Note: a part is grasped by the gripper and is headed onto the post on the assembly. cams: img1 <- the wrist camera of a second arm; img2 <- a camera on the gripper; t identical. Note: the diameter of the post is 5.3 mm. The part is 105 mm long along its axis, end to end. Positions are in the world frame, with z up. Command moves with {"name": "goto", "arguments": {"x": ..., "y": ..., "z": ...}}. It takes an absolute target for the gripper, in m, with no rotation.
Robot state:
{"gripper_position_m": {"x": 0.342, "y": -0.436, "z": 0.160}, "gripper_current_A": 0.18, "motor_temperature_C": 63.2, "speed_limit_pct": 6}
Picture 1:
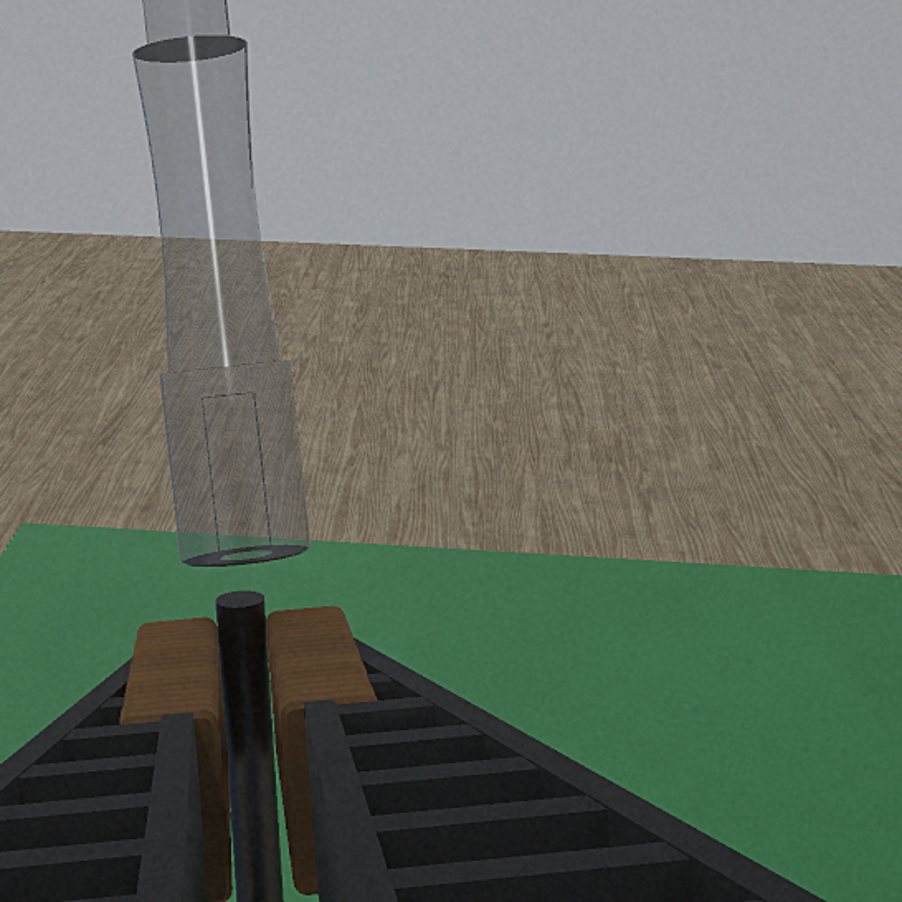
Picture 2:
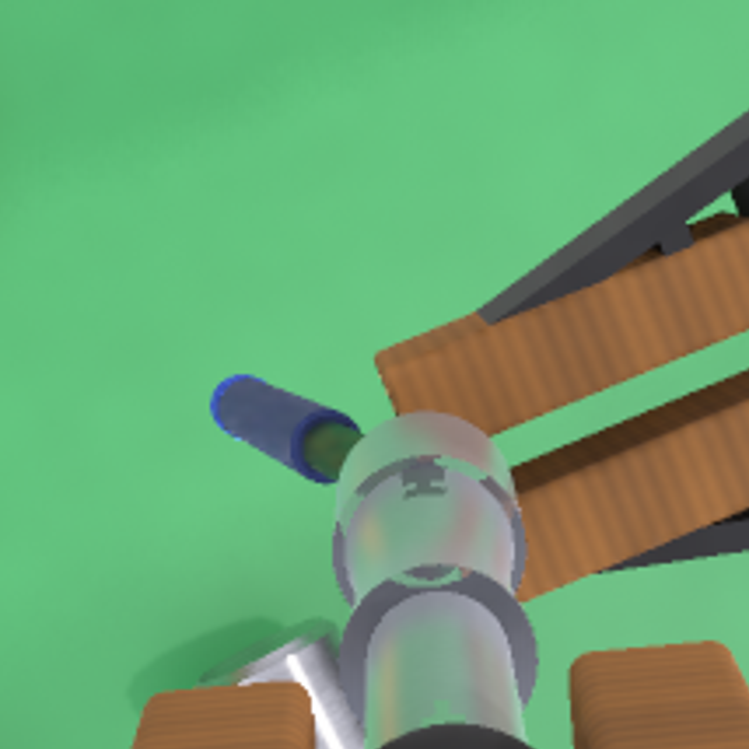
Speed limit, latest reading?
6%
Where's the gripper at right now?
{"x": 0.342, "y": -0.436, "z": 0.160}
